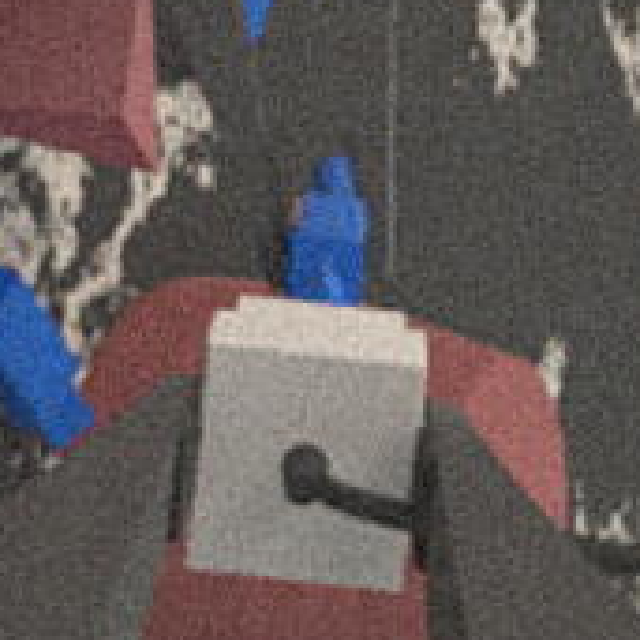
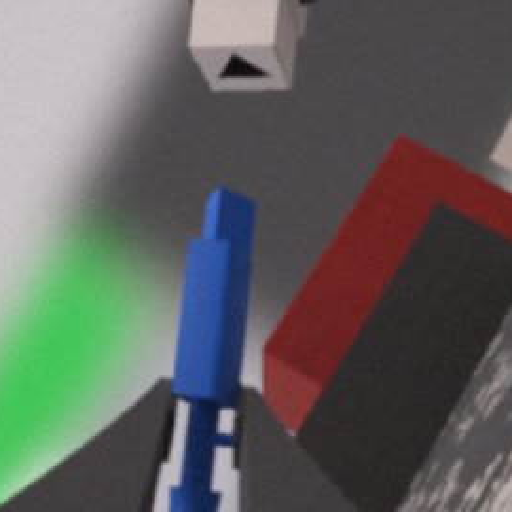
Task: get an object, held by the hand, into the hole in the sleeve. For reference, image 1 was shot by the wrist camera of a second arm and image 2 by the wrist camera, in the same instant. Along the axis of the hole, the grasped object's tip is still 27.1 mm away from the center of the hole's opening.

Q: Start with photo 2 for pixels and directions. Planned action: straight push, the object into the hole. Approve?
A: Yes. It's lined up and straight, so guide it straight in.
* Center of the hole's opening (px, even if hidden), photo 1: (313, 391)
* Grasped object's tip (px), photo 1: (319, 326)
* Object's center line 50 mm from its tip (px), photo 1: (328, 240)
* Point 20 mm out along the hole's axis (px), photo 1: (318, 341)
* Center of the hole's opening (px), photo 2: (241, 69)
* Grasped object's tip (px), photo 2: (228, 195)
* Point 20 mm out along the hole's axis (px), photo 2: (231, 161)
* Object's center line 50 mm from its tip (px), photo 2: (199, 454)
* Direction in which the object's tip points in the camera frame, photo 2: [0.11, -0.97, 0.24]
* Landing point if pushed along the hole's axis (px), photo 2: (241, 69)
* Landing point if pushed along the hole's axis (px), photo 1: (312, 391)
